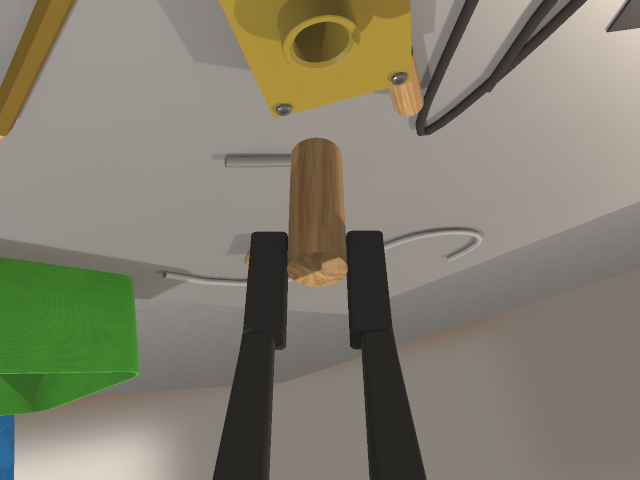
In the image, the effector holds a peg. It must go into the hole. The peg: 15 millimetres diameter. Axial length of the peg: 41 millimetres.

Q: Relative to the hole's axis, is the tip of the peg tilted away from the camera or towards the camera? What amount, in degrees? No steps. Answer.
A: 19° away

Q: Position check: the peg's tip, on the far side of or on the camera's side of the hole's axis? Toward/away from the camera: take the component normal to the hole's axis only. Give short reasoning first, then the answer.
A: Tip at (316, 157), hole at (321, 46)
Gap along the axis ≈ 42.1 mm
Pushed straight in, it lands at (291, 44)
Its miss has a component of 8.9 px towards the camera
Scale that way ≈ 2.1 px/mm
Offset = 8.9 / 2.1 = 4.2 mm
Final answer: camera's side

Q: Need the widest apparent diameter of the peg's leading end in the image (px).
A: 51

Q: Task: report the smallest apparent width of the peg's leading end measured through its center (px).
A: 37

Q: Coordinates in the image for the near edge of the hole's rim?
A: (318, 26)

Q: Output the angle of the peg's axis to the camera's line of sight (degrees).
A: 43

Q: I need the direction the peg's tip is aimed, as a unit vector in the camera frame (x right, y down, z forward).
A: [-0.01, -0.78, 0.62]

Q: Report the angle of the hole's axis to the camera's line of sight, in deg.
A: 50
